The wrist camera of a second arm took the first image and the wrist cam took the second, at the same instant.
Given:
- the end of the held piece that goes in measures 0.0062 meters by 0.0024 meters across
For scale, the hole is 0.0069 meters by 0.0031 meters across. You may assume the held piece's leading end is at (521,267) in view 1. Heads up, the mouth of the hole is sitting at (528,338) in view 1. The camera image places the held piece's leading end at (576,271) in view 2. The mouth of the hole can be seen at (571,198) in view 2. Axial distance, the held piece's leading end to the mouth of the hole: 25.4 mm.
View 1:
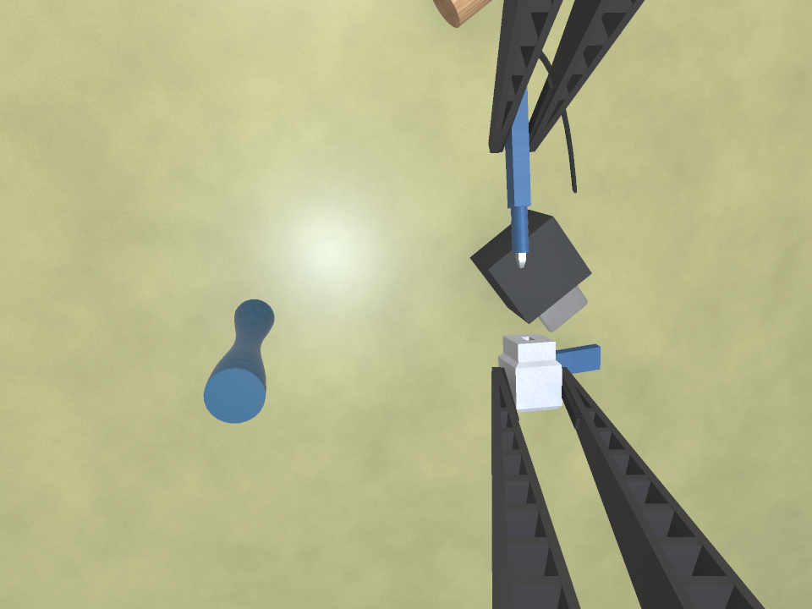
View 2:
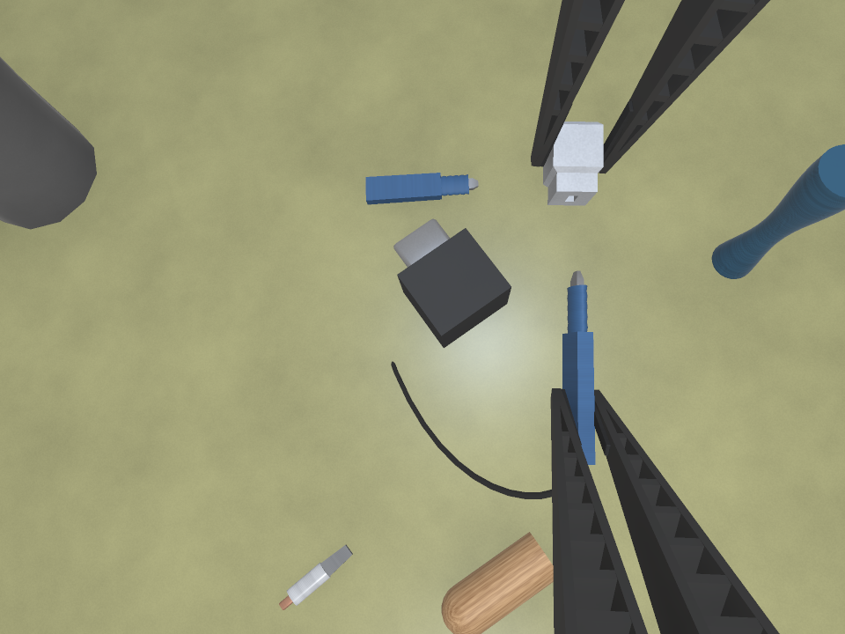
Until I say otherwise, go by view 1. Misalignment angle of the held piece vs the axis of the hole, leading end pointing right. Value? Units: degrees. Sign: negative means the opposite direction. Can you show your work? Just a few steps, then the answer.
Leading end at (521,267)
50 mm back along its center line: (515,121)
If it were straight, that would be at (518,120)
The difference has a component of 2.2 px left
At about 3.01 px/mm, that's 2.2 / 3.01 = 0.7 mm
Its rear end leans asin(0.7 / 50) = 1° that way, so its leading end points right
Answer: +1
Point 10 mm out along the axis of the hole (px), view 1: (527,310)
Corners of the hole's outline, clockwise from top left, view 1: (520,337), (529,336), (535,339), (527,340)
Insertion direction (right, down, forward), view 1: [0.05, 0.99, 0.12]
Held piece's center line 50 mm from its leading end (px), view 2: (578,419)
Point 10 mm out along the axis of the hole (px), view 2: (571,227)
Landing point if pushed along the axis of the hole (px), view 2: (577,198)
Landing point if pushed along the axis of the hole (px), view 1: (522,338)

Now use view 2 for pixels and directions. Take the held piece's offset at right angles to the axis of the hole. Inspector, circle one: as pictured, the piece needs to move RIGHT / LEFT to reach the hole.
Left
